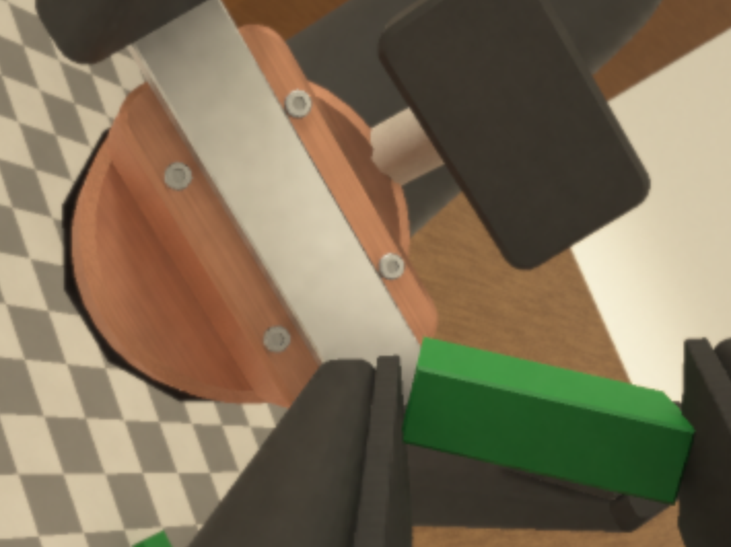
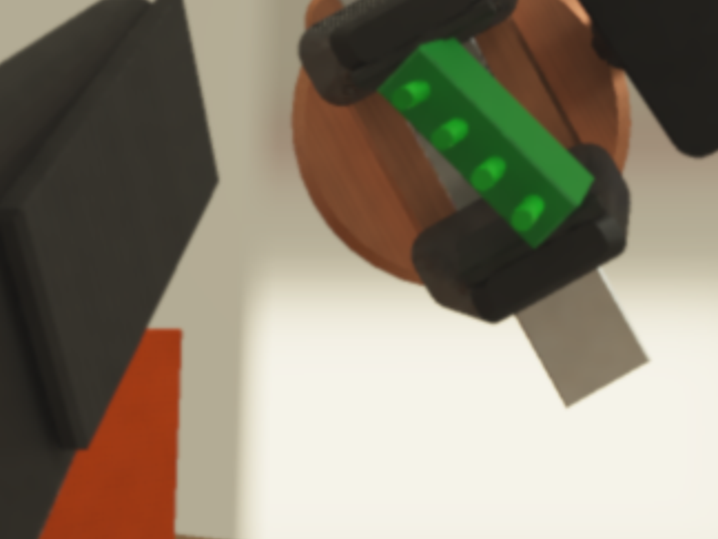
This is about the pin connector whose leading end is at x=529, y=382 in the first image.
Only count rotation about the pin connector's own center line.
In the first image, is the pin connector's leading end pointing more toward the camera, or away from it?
Away

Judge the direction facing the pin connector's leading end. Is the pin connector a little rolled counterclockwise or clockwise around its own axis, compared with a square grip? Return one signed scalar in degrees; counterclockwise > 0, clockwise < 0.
16
